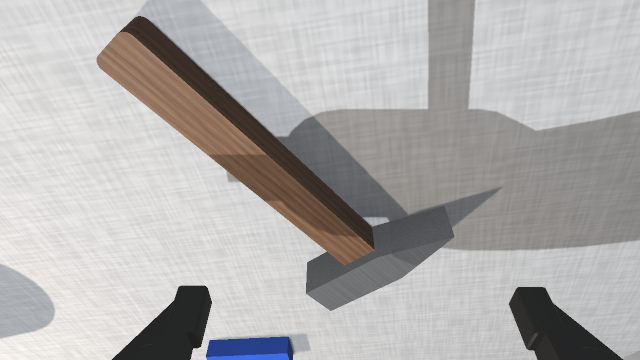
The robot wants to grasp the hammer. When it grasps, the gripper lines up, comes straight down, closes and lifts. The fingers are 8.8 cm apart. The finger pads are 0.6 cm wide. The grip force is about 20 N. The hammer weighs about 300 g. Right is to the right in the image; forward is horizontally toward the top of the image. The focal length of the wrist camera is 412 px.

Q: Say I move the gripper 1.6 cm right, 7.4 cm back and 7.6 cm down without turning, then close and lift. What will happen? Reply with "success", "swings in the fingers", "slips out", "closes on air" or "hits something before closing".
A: success

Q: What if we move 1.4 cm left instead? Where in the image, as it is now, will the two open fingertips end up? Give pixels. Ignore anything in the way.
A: (162, 293) and (462, 294)

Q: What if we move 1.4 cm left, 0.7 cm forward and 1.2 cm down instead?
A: (168, 246) and (459, 247)

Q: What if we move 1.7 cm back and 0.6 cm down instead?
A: (222, 309) and (490, 311)

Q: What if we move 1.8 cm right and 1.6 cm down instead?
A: (276, 251) and (549, 252)

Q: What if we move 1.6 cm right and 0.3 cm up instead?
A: (263, 304) and (572, 306)

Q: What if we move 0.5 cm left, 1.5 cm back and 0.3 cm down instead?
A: (205, 314) and (479, 316)
